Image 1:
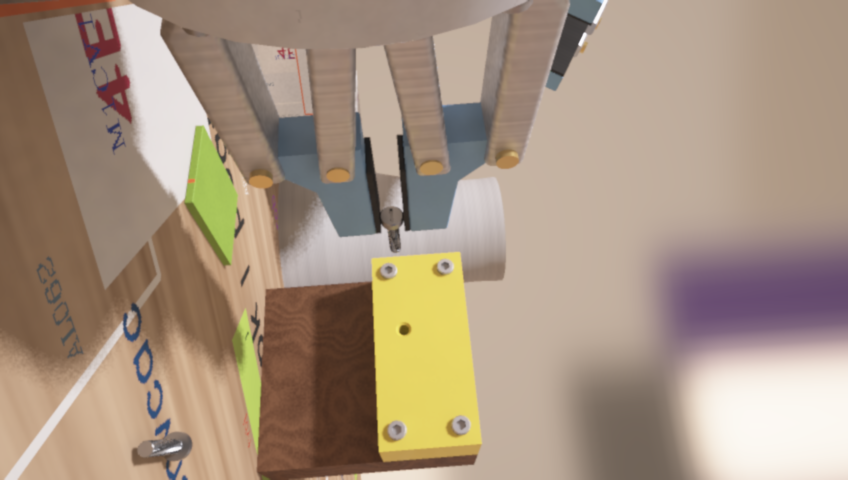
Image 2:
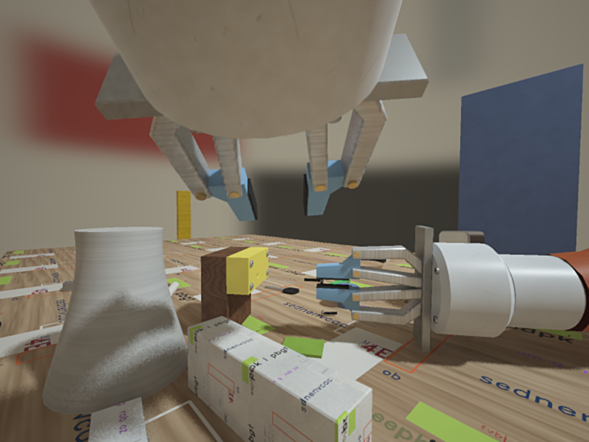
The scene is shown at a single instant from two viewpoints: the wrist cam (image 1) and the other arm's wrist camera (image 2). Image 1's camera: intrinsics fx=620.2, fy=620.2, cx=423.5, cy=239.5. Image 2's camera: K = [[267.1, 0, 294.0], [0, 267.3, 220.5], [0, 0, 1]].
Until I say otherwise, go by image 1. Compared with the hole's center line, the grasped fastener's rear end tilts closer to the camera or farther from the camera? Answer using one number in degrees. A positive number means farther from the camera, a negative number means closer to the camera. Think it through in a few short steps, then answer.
Tip at [395, 248]
10 mm back along its center line: [393, 228]
If it were straight, that would be at [393, 229]
The difference has a component of 1.3 px farther from the camera
At about 3.57 px/mm, that's 1.3 / 3.57 = 0.4 mm
Its rear end leans asin(0.4 / 10) = 2° that way, so its tip points closer to the camera
So: 2
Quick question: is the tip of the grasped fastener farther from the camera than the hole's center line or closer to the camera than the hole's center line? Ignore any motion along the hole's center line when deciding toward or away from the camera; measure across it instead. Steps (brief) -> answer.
Image 1: tip at [395, 248], hole at [403, 329]
Image 2: tip at [304, 279], hole at [257, 275]
Let g be the gap along the axis, d the offset away from image 1's camera, and s the offset to the right in image 1
s ≈ 0.6 mm
In image 1 it looks 20.8 mm out along the axis: 0.34 g + 0.94 d = 20.8
In image 2 it looks 38.7 mm out along the axis: 0.96 g - 0.27 d - 0.08 s = 38.7
Solving: g = 42.3 mm, d = 6.8 mm
So: farther
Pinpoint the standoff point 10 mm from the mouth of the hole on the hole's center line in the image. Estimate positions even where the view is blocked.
[402, 317]
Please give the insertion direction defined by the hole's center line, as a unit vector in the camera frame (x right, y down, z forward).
[0.02, 0.47, 0.88]
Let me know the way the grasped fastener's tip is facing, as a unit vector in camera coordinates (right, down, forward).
[0.02, 0.50, 0.87]
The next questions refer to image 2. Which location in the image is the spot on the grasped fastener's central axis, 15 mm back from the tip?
[322, 280]
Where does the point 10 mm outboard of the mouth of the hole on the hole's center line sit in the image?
[268, 276]
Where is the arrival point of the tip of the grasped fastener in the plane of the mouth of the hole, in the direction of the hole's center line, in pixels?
[255, 277]
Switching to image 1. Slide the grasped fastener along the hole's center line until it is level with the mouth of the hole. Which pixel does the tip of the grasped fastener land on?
[403, 308]
